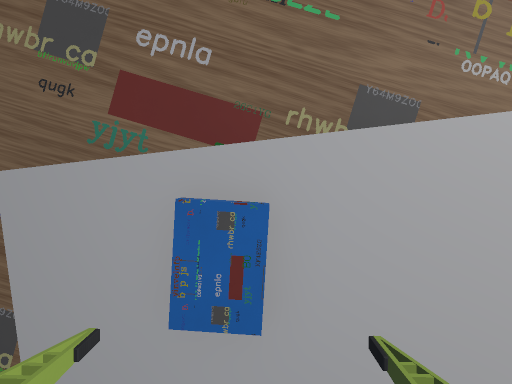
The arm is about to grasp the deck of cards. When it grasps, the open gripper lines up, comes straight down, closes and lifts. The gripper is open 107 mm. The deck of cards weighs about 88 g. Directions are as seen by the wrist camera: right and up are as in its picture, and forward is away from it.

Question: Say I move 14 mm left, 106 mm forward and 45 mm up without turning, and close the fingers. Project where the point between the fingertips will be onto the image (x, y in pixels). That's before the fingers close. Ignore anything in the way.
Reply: (224, 210)

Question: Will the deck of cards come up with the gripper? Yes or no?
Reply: Yes

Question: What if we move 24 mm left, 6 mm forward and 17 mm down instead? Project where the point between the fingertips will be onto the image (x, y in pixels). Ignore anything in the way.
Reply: (177, 373)

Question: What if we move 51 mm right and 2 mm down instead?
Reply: (360, 344)
